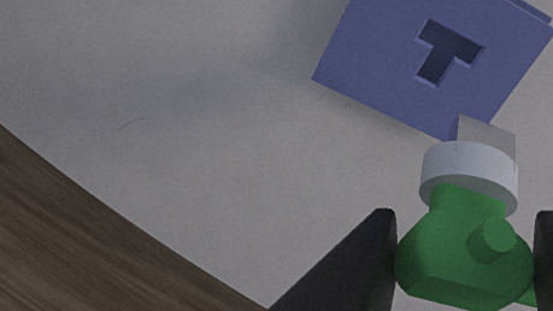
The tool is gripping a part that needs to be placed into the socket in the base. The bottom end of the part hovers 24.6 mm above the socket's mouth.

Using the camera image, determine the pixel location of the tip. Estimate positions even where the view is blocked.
(473, 139)
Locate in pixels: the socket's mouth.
(440, 58)
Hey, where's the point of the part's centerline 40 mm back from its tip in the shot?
(462, 278)
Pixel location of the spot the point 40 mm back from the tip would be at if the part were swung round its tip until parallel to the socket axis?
(477, 247)
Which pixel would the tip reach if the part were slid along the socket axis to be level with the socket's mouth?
(471, 93)
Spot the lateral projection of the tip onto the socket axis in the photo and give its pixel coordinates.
(438, 101)
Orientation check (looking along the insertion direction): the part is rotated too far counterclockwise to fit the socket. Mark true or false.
True
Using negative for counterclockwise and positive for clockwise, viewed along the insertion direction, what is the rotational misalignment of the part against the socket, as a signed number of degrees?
-3°
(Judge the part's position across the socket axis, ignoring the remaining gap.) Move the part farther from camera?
No
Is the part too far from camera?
Yes
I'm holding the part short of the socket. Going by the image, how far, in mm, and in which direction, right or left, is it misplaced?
9 mm, right
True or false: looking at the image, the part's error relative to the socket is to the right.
True
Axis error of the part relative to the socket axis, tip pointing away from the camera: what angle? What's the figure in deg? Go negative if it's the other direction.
-18
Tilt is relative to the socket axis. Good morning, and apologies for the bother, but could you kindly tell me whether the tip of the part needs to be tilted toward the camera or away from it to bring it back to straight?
Away
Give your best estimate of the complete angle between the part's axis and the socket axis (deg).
19°
